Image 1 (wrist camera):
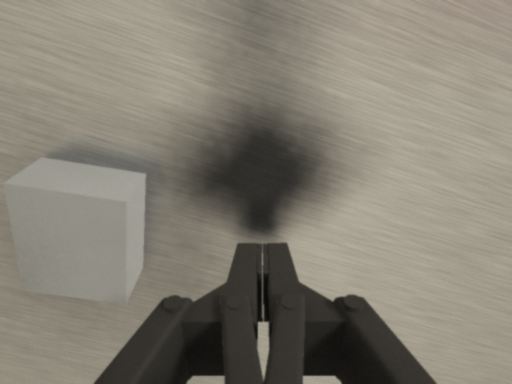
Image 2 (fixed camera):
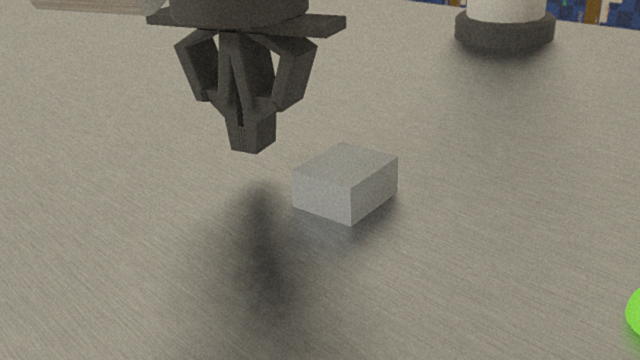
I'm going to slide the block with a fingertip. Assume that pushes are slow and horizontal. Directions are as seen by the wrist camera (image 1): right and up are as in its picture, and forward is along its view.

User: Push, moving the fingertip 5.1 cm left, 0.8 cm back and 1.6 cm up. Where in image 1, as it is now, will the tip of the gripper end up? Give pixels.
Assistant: (96, 220)

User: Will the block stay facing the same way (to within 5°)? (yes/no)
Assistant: no

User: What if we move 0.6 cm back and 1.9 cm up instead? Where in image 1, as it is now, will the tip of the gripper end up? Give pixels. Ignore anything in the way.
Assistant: (262, 210)
